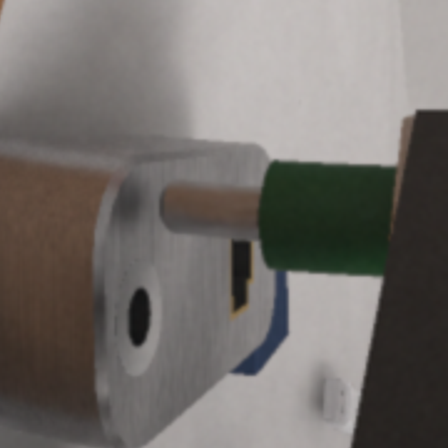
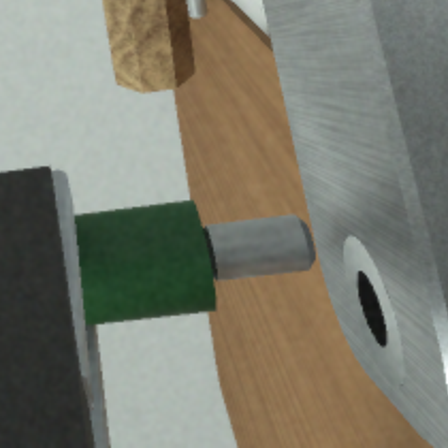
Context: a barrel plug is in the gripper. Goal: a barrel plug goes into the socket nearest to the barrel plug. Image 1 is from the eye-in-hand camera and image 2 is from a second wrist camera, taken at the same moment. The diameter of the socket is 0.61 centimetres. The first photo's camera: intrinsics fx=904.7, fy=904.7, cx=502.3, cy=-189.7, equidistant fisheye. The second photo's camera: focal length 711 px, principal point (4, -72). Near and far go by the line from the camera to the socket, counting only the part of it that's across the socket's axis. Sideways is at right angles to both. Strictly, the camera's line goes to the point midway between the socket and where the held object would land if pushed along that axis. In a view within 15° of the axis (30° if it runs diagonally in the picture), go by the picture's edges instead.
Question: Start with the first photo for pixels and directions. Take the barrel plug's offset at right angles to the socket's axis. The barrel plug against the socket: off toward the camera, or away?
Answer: away
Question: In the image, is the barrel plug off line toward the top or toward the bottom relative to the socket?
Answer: Toward the top
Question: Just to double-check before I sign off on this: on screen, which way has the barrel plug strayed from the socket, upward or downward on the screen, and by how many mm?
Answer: Upward, 11.6 mm
